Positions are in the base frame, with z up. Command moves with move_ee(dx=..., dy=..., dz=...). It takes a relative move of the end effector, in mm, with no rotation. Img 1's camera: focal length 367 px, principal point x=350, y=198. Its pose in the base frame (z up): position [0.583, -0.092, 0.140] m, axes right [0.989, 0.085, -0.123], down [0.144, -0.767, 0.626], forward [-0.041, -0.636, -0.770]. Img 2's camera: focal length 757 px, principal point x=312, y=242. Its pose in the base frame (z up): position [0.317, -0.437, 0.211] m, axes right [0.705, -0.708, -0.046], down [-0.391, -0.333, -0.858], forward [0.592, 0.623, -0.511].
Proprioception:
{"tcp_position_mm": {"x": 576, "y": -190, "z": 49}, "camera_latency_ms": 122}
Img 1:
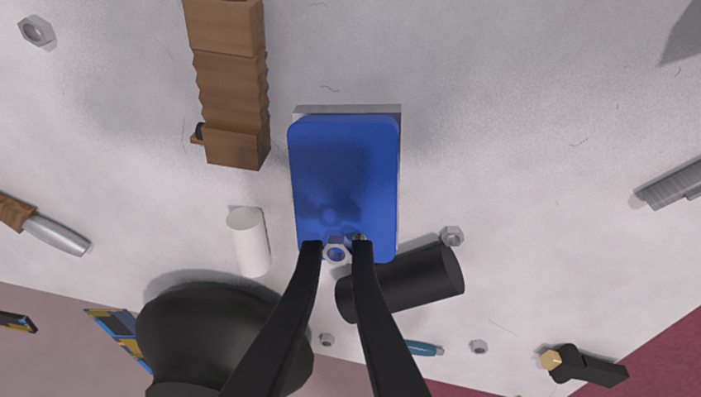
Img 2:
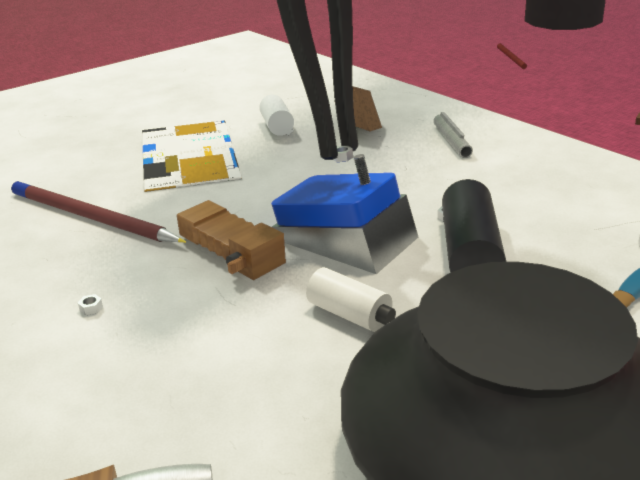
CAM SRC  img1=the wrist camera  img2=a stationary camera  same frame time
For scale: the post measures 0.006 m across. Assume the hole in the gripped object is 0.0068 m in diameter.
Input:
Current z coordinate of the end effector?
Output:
49 mm
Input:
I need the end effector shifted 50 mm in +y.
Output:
move_ee(dx=0, dy=50, dz=0)
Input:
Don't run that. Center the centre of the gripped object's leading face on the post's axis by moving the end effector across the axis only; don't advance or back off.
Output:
move_ee(dx=7, dy=-5, dz=2)
